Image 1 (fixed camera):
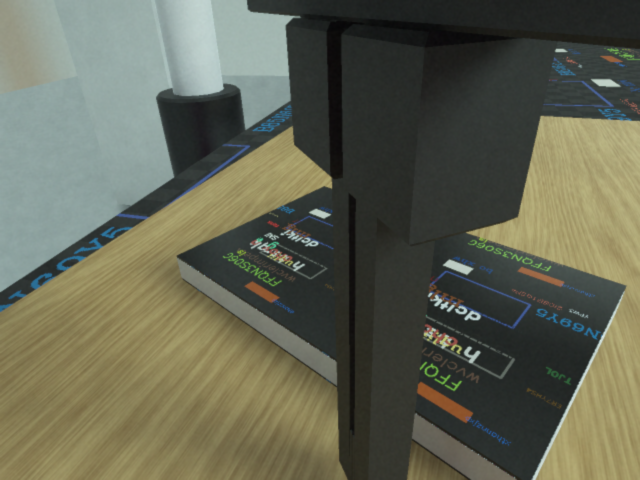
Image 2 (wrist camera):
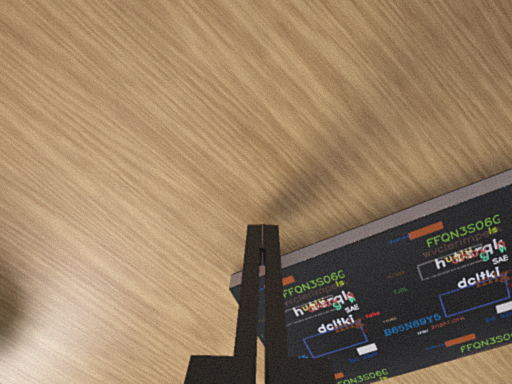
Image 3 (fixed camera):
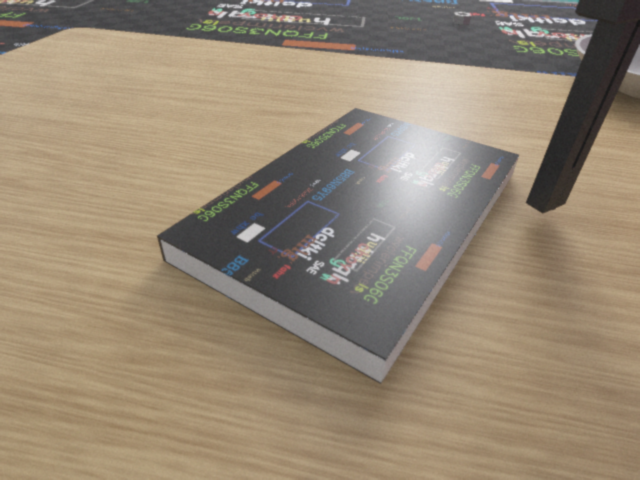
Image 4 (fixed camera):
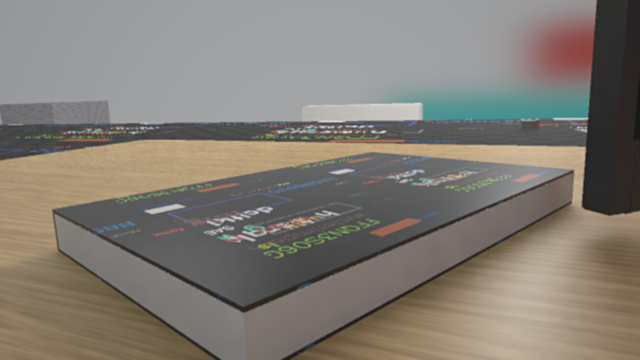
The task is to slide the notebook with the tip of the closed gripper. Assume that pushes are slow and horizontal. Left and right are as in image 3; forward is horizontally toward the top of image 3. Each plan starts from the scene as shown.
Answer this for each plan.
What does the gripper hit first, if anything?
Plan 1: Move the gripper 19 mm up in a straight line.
Nothing
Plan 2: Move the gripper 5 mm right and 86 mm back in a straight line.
Nothing
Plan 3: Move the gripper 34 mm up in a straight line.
Nothing
